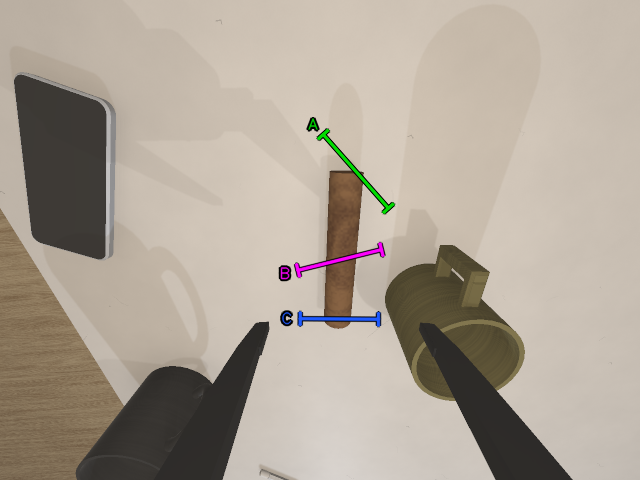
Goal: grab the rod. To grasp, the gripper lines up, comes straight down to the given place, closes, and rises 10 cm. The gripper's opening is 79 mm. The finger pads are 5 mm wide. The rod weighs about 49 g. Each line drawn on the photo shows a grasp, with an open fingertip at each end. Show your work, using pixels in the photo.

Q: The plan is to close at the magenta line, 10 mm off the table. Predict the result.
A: Open fingertips: [298, 270] and [381, 249]
Way in: clear.
The fingers overlap it by 16 mm from their tips.
Width at the pads: 29 mm
Once gripped, the pads press on it about 15° from head-on.
Weight: about 49 g
Center of mass: [341, 254], 7 mm horizontally from the middle of where it's gripped
The pads can hold that.
Answer: It's held firmly, and lifts cleanly.
